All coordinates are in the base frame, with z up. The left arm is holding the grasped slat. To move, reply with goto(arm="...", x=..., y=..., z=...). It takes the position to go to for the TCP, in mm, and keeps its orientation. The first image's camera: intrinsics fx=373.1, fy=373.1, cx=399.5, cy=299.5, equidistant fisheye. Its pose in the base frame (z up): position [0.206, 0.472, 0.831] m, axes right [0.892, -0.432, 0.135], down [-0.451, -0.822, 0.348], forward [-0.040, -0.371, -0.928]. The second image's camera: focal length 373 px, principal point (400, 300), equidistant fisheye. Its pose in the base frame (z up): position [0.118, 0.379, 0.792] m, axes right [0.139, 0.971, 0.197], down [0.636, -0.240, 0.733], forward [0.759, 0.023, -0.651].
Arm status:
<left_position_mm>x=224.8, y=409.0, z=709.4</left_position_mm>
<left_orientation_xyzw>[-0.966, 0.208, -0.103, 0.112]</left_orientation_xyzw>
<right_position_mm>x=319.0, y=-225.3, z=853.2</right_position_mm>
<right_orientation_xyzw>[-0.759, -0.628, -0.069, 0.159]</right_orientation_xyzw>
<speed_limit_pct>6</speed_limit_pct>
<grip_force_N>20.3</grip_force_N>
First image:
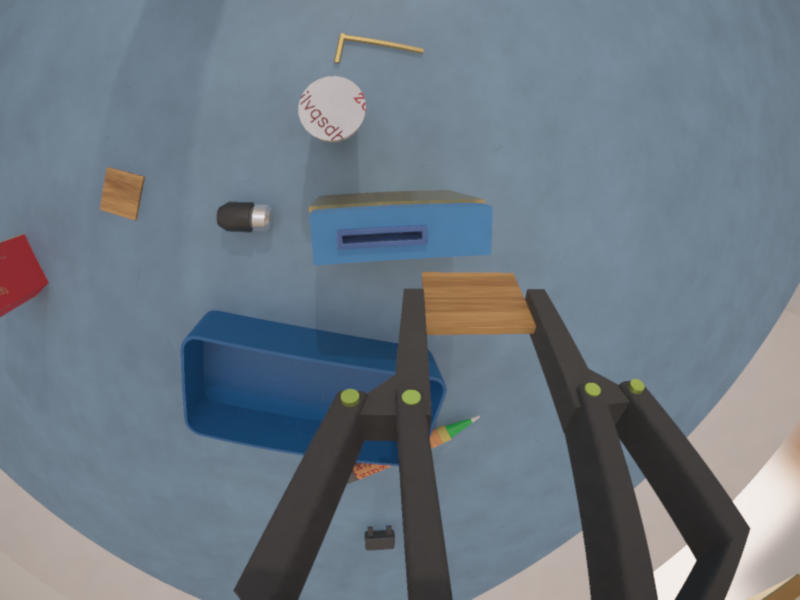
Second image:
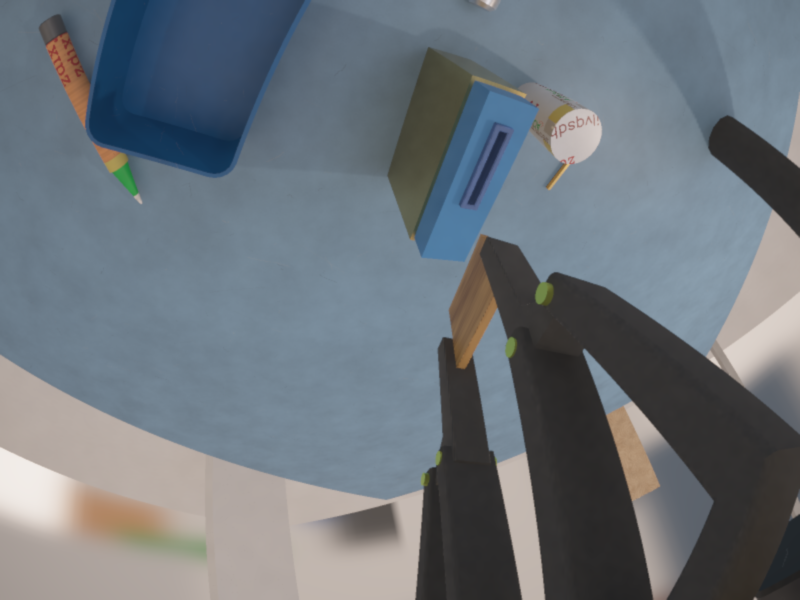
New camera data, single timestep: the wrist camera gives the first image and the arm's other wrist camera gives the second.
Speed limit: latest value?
6%
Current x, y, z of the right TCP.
x=319.0, y=-225.3, z=853.2
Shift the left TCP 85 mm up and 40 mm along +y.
goto(arm="left", x=224.8, y=449.0, z=794.4)
